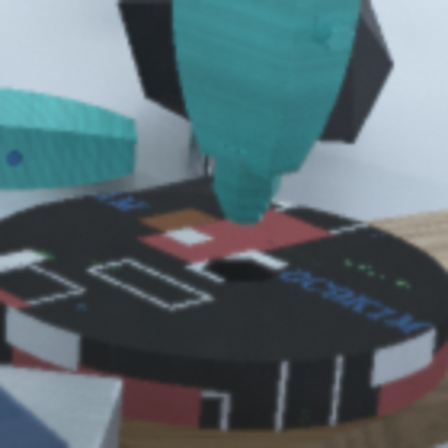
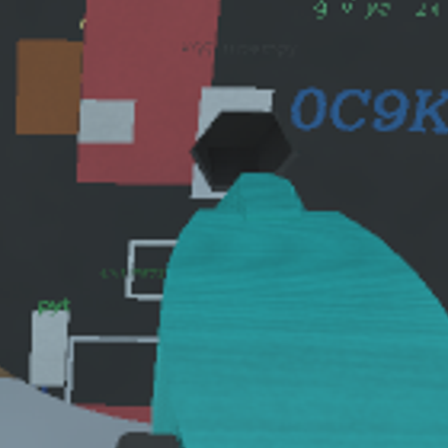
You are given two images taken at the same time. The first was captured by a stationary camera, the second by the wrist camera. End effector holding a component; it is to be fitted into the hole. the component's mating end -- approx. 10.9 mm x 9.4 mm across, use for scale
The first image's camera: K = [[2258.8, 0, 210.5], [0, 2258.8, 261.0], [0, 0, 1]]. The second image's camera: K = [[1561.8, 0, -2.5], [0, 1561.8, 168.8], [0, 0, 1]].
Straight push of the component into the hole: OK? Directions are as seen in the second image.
Yes. It's lined up and straight, so slide it straight in.
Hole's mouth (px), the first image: (239, 269)
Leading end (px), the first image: (243, 220)
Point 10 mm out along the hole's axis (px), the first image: (244, 210)
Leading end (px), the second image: (253, 190)
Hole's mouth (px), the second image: (244, 152)
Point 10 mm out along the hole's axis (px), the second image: (255, 198)
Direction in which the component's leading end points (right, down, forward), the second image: [0.01, -0.52, 0.85]
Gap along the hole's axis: 0.8 cm
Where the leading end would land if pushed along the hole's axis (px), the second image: (244, 152)
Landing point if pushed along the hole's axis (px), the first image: (239, 269)
